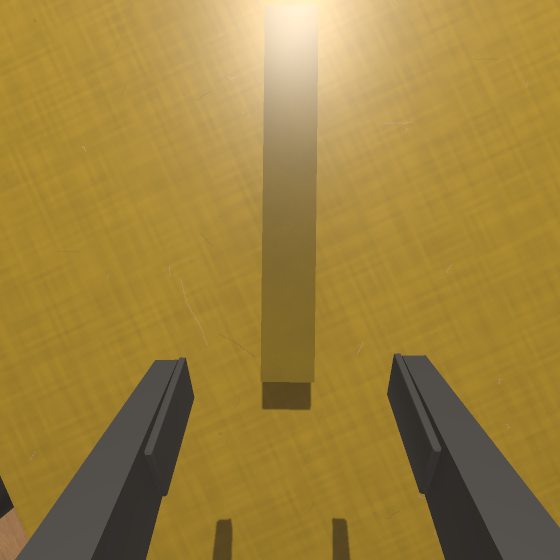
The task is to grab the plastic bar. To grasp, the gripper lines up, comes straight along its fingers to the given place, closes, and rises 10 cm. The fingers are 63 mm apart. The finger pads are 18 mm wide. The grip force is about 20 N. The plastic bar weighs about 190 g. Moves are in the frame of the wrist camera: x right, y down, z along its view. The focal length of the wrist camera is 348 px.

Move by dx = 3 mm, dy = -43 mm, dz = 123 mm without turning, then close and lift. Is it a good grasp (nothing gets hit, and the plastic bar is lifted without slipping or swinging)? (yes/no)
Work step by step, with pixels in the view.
Open fingertips: (241, 261) and (335, 259)
Their height above the table: 9 mm
Way in: clear.
The fingers overlap it by 26 mm from their tips.
Width at the pads: 33 mm
Once gripped, the pads press on it head-on.
Weight: about 190 g
Center of mass: (289, 198)
The pads can hold that.
Answer: yes

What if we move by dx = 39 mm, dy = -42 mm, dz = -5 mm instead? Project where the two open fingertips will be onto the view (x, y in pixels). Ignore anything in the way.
(313, 245) and (524, 239)

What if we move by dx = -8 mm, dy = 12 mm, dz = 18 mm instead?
(181, 395) and (351, 393)
